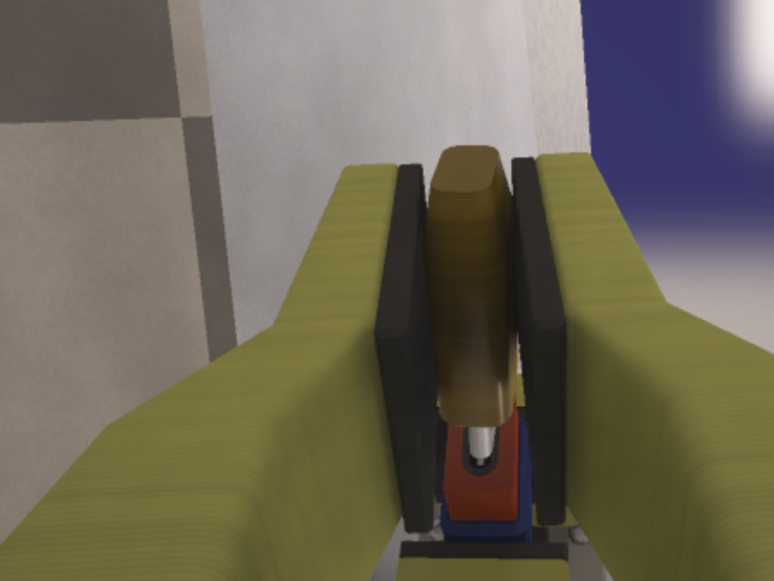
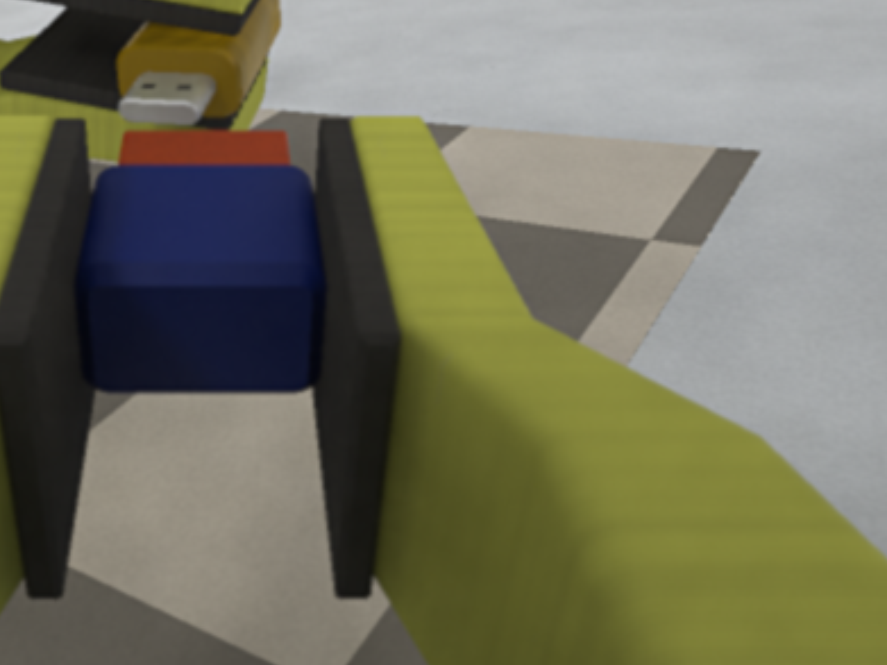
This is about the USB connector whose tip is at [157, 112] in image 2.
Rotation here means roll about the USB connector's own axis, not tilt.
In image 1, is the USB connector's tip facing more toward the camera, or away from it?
Away
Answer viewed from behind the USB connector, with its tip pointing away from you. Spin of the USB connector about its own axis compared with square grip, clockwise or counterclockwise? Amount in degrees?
Clockwise, 9°
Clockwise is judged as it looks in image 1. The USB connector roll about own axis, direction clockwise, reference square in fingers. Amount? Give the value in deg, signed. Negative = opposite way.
9
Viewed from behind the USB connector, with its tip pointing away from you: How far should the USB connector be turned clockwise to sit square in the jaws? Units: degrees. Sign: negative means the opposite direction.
-9
